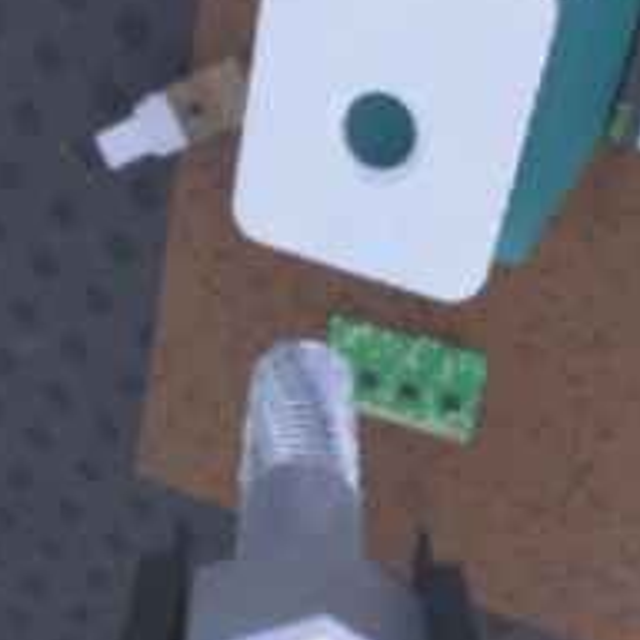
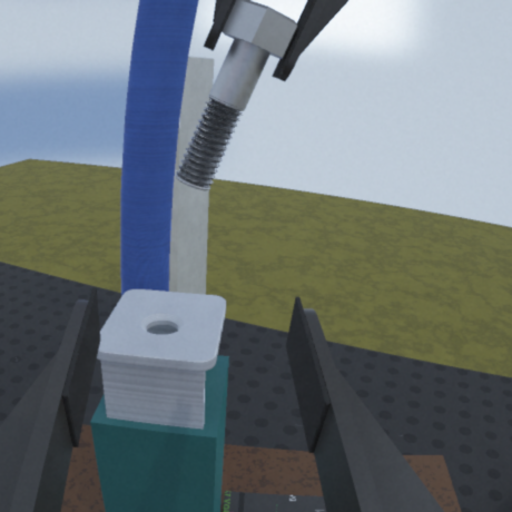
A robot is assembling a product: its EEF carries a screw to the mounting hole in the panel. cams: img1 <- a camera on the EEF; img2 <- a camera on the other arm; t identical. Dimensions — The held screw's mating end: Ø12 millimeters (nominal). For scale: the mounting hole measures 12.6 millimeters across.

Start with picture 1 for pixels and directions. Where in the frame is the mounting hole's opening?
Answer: (374,134)
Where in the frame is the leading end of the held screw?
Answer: (300,382)
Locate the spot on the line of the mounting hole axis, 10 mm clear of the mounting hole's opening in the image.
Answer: (354,149)
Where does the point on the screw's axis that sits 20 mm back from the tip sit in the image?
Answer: (300,472)
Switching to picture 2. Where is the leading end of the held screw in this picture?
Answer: (192,182)
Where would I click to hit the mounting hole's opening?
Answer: (162,323)
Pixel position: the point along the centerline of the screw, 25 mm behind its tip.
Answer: (224,108)
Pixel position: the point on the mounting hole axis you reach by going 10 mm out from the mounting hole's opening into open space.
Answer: (161,300)
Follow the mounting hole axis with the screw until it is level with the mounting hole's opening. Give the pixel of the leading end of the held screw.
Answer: (189,345)
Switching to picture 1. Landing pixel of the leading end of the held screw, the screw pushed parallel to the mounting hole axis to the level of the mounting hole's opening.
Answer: (429,240)
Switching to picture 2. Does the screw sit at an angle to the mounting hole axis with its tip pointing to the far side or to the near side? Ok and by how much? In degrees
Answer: 2.7° to the far side
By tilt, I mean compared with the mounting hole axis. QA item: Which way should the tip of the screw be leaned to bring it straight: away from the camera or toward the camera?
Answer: The tip should be leaned 2.7° toward the camera.
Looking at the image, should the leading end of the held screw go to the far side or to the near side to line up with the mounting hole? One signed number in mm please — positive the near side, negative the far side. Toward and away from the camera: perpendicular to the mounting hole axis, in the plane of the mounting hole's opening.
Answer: -15.9
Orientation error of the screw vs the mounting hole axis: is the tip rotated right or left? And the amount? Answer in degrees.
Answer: 20.7° left
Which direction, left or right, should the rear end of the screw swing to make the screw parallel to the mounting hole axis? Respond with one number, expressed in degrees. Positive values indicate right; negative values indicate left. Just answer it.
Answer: -20.7
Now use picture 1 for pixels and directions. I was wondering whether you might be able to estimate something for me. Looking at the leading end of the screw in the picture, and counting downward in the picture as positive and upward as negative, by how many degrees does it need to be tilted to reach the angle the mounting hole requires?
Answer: +3.1°
